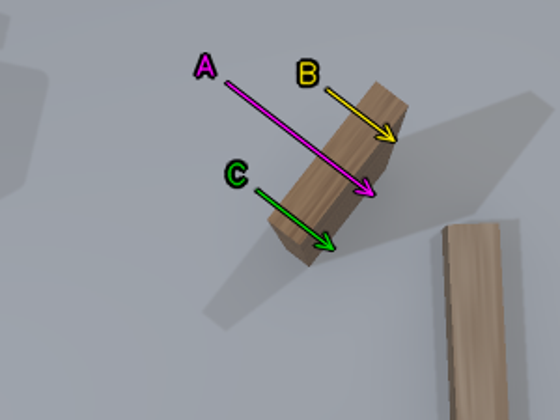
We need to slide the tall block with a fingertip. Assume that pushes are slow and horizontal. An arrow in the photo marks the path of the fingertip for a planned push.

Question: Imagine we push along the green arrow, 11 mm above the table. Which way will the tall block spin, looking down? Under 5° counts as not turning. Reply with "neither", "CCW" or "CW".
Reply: CCW
